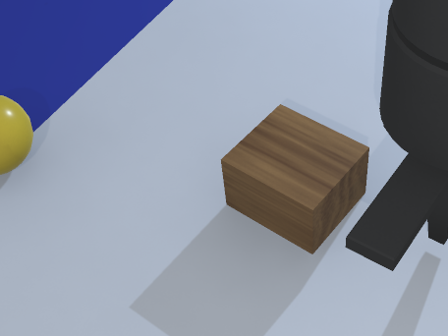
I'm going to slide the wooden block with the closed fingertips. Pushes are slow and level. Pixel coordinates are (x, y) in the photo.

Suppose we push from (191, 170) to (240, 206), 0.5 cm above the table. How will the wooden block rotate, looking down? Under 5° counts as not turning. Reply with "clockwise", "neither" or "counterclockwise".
counterclockwise
